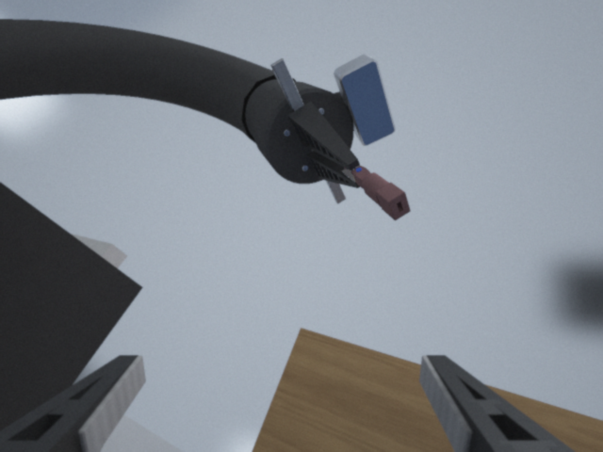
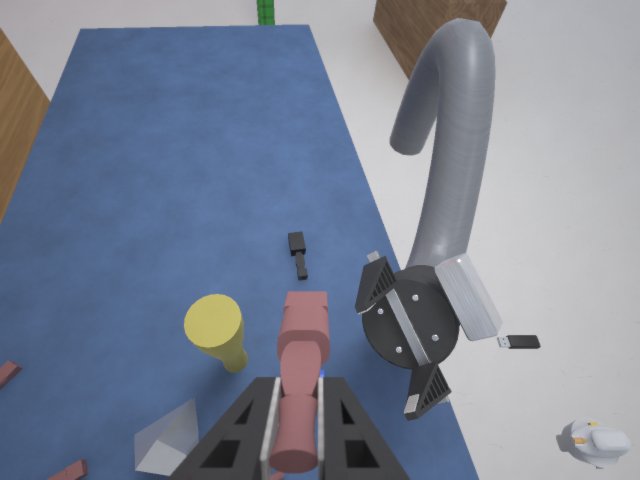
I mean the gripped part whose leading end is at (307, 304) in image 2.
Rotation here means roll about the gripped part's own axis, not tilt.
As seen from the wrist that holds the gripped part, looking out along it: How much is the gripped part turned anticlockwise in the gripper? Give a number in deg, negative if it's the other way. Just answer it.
0
